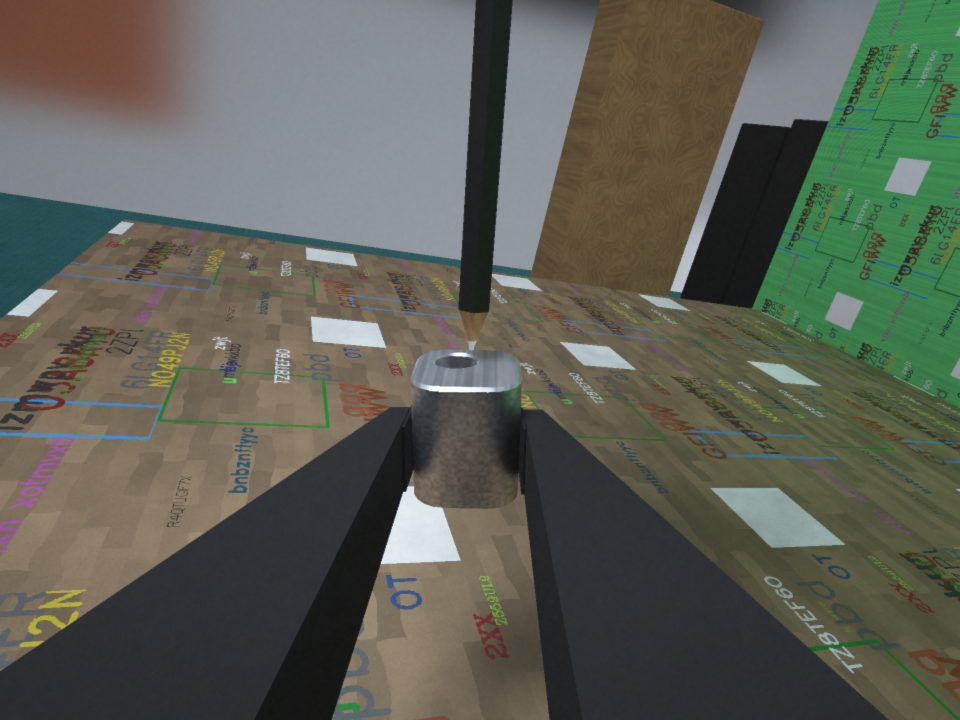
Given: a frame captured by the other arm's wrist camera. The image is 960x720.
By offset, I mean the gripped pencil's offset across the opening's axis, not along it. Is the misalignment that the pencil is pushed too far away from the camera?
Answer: Yes

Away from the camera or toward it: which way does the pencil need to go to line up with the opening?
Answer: toward

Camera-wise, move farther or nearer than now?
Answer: Nearer

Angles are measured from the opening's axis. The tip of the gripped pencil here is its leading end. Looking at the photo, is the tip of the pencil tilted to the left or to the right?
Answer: To the left.

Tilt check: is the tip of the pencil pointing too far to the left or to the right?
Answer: left

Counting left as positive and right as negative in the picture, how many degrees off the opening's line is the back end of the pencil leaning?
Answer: -3°

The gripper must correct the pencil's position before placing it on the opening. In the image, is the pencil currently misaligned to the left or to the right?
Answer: To the right

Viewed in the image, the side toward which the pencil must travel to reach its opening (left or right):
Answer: Left
